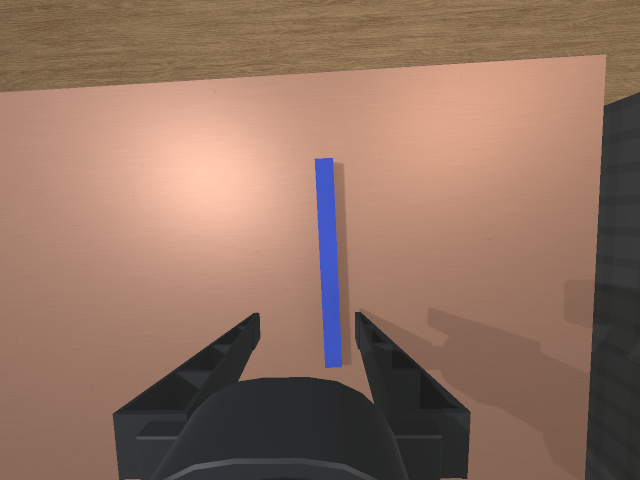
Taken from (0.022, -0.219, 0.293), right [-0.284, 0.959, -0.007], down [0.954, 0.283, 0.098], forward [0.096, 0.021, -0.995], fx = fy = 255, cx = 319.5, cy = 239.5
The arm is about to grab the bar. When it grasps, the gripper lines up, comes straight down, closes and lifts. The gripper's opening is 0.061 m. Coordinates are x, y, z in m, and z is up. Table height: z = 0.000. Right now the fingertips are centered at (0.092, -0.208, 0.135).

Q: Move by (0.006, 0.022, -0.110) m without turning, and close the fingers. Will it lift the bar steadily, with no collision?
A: No

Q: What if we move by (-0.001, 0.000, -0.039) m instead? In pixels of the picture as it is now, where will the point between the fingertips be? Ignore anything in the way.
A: (310, 302)

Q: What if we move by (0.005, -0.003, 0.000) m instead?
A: (300, 330)

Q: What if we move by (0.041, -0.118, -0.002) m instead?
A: (117, 331)

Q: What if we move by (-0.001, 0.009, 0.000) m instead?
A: (321, 328)

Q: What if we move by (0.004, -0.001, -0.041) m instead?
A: (307, 307)

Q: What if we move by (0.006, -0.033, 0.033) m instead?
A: (239, 346)

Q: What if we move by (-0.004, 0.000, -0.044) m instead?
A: (311, 297)

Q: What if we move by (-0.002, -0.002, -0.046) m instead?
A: (309, 298)
